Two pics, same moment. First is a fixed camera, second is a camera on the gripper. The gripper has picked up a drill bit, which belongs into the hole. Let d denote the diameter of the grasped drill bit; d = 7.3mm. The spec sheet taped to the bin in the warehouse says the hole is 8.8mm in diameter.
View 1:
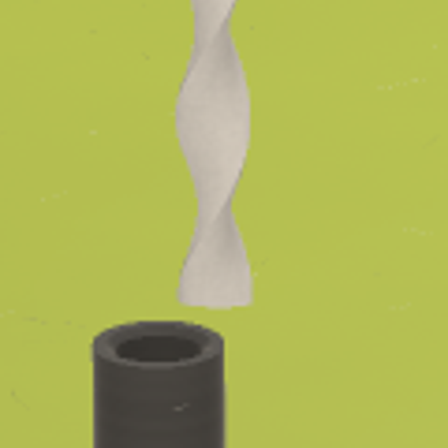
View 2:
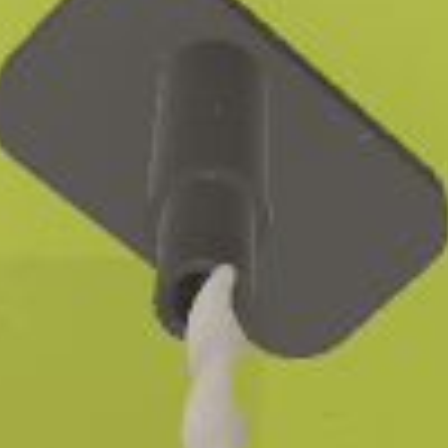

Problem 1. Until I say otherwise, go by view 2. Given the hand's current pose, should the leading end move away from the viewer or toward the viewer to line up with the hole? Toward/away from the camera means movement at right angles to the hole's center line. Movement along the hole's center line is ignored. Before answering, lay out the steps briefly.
View 2: leading end at (217, 287), hole at (204, 303)
View 1: leading end at (215, 301), hole at (158, 343)
Let g be the gap along the axis, d the offset away from view 2's camera, and s the offset to the right in view 2
s ≈ 1.7 mm
In view 2 it looks -2.1 mm out along the axis: 0.54 g + 0.84 d - 0.01 s = -2.1
In view 1 it looks 4.1 mm out along the axis: 0.93 g - 0.08 d - 0.35 s = 4.1
Solving: g = 4.6 mm, d = -5.4 mm
So: away

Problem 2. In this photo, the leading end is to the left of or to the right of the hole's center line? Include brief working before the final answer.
Leading end at (217, 287), hole at (204, 303)
Gap along the axis ≈ 4.5 mm
Pushed straight in, it lands at (218, 268)
Its miss has a component of 13.1 px to the right
Scale that way ≈ 7.89 px/mm
Offset = 13.1 / 7.89 = 1.7 mm
So: right

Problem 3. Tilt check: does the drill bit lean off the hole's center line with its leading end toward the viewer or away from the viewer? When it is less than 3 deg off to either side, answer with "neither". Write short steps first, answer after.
If it were straight, the drill bit would be seen about 32° from end-on
It's seen about 32° from end-on
Its back end leans 32 - 32 = 0°
So: neither
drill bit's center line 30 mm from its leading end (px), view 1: (211, 9)
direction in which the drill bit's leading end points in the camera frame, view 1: [0.03, 0.92, 0.38]
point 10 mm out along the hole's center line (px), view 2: (202, 346)
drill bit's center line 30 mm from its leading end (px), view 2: (215, 431)
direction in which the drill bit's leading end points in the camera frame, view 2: [-0.05, -0.61, 0.79]
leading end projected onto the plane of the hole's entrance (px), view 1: (215, 344)

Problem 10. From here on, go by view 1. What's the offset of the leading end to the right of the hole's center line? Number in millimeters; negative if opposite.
5.6

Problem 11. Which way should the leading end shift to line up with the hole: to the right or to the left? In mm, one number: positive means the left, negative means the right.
5.6
